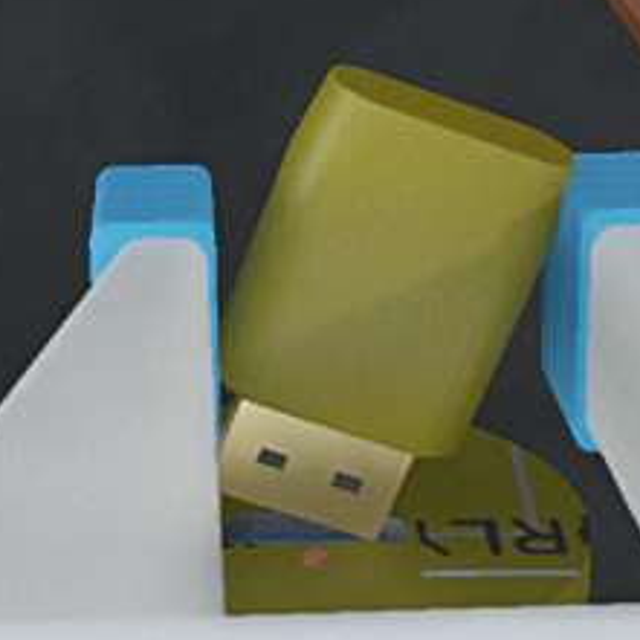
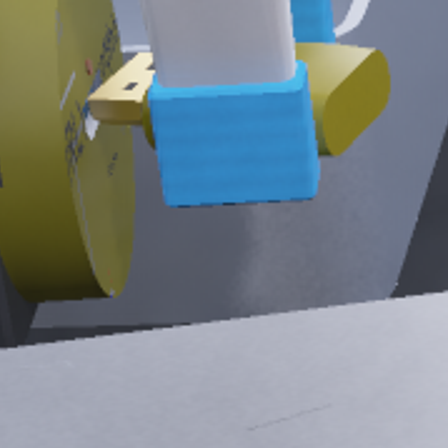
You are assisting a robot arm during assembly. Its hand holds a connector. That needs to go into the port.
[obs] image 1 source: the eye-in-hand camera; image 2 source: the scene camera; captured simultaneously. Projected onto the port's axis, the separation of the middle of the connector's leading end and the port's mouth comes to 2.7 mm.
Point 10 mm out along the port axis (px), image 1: (312, 411)
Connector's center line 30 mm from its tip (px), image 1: (433, 163)
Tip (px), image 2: (116, 91)
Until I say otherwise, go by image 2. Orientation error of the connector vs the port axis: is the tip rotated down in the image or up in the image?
Up
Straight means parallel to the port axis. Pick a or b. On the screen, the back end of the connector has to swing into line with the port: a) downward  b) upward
b
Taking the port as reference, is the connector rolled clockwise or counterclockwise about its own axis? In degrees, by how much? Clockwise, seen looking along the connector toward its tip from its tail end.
Counterclockwise, 3°
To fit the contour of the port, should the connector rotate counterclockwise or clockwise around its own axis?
Clockwise
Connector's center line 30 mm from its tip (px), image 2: (328, 101)
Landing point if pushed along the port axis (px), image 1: (289, 533)
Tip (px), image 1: (288, 502)
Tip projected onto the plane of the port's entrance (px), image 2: (95, 92)
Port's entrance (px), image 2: (94, 106)
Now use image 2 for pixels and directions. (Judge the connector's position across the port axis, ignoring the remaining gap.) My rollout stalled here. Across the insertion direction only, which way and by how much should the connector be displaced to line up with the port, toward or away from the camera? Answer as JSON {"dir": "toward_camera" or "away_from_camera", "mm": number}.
{"dir": "toward_camera", "mm": 1}
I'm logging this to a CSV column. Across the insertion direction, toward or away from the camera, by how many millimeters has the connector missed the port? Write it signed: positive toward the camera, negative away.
-1
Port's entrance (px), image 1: (313, 527)
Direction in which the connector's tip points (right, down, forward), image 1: [-0.34, 0.88, 0.33]
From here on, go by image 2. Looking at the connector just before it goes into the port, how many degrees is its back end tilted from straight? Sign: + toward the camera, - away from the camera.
+21°
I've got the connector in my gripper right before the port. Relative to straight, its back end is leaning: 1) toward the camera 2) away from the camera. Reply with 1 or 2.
1
